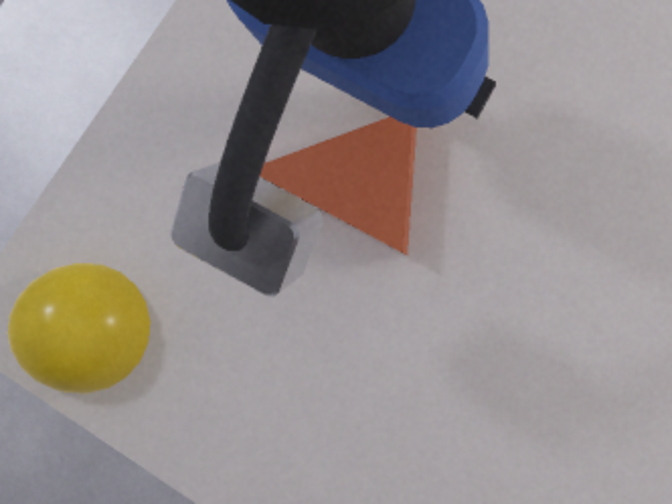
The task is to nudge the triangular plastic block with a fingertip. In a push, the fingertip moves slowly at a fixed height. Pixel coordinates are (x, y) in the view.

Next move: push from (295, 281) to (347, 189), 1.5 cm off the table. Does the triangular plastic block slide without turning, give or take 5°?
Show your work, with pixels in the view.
In the view, it goes mostly up.
The center of mass is at (358, 179).
The push's line passes through the center of mass.
Pushing up, through the center of mass, slides it with almost no turn.
Answer: Yes.
